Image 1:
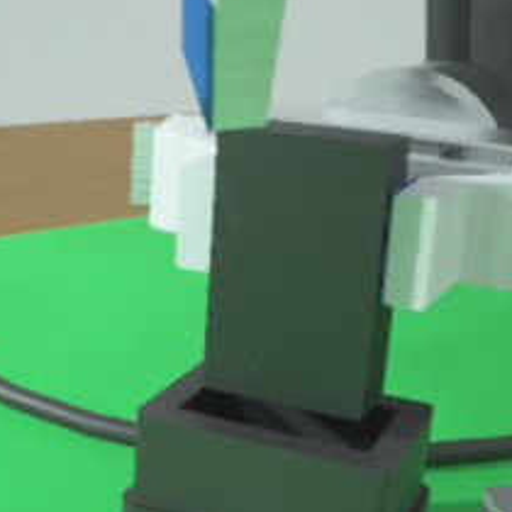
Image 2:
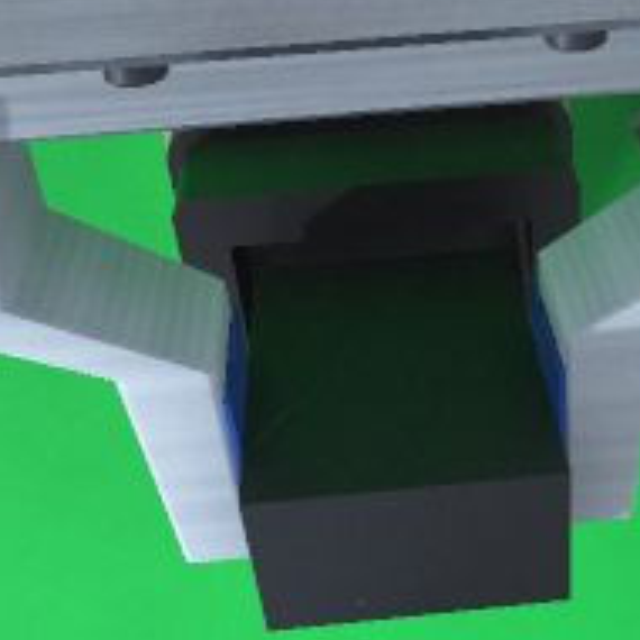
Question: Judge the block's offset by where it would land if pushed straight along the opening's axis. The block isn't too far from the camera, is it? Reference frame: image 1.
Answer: Yes, it is.
